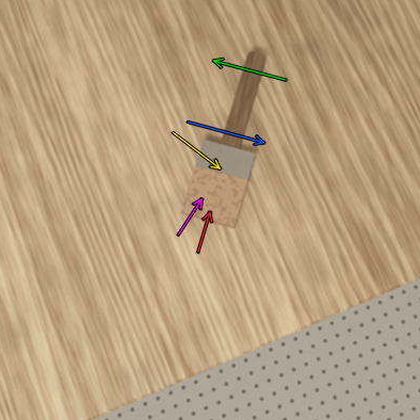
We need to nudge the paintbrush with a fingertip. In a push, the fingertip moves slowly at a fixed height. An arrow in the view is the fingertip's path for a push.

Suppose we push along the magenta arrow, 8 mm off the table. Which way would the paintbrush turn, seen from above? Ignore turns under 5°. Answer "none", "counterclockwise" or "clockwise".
none
